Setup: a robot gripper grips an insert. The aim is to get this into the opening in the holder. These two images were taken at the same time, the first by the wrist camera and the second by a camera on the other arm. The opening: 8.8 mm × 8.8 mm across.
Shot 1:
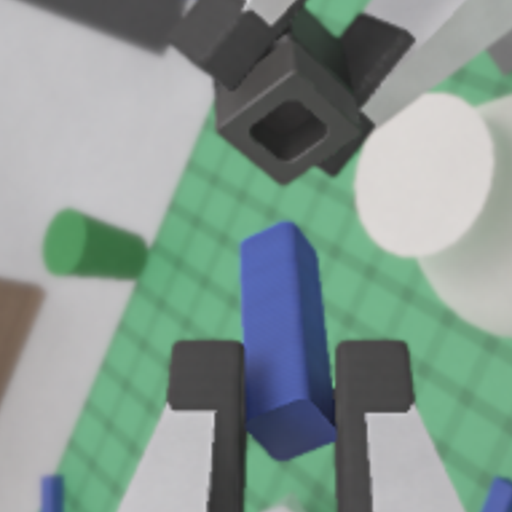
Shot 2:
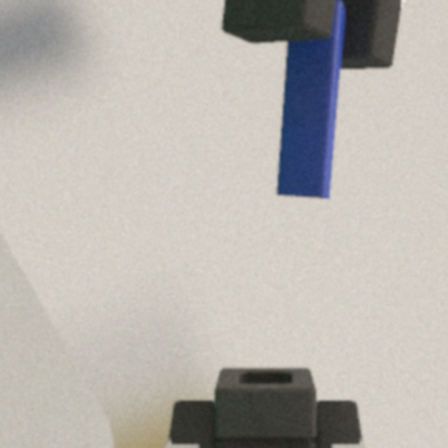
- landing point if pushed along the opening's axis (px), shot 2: (302, 377)
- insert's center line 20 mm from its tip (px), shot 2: (313, 63)
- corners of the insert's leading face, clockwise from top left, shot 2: (274, 195), (325, 198), (330, 199), (283, 196)
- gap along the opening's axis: 29 mm
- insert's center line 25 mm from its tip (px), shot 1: (290, 407)
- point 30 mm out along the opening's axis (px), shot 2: (265, 188)
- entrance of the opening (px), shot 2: (265, 377)

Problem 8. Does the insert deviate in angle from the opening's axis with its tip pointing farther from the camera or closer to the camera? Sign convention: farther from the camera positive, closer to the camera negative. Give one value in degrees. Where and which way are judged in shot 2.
0.7
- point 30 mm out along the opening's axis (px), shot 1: (310, 283)

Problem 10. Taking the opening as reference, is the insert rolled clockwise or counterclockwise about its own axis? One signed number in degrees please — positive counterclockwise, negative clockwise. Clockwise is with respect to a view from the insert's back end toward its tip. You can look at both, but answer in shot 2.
-11.1

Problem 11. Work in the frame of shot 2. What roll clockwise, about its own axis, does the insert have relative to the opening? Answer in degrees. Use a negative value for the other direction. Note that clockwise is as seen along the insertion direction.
11.1

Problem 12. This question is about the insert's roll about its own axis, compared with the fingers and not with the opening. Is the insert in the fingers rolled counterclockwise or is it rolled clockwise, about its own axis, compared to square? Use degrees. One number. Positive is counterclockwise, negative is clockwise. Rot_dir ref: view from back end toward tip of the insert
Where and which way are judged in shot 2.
29.3

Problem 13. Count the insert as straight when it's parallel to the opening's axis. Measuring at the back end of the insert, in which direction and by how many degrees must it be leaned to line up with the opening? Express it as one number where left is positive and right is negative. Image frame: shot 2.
+4.0°

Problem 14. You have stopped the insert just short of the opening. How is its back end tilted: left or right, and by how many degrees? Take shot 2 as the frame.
Right, 4.0°
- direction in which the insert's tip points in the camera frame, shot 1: [-0.03, -0.61, 0.79]
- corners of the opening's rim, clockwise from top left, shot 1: (245, 132), (292, 96), (332, 132), (285, 166)
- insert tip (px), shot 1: (278, 251)
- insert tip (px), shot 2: (303, 197)
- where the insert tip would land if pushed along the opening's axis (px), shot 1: (262, 108)
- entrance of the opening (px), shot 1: (289, 132)

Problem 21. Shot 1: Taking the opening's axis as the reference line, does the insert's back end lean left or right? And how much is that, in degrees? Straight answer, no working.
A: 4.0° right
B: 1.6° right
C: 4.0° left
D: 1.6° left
D

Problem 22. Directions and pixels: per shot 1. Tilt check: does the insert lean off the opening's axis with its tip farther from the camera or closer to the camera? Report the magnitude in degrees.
farther, 3.7°

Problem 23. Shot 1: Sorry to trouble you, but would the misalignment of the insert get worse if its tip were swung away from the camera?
Yes

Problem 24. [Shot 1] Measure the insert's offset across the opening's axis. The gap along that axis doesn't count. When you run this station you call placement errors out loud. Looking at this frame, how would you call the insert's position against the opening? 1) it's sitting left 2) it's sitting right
1

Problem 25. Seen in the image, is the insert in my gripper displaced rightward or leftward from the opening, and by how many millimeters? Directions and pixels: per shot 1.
Leftward, 3 mm
